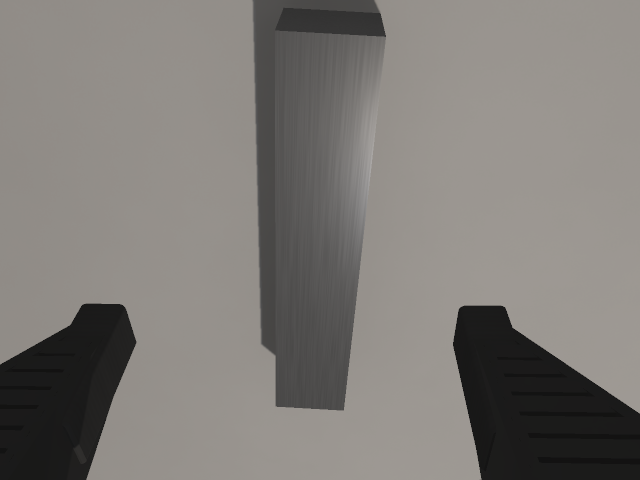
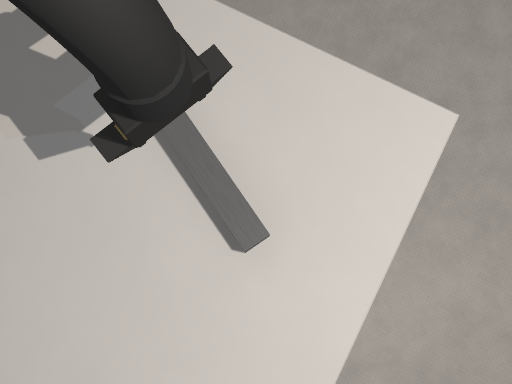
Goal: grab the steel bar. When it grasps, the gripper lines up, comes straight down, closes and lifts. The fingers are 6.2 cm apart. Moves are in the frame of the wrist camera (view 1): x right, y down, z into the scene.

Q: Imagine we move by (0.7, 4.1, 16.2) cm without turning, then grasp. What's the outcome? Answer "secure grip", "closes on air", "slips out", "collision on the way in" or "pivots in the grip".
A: pivots in the grip
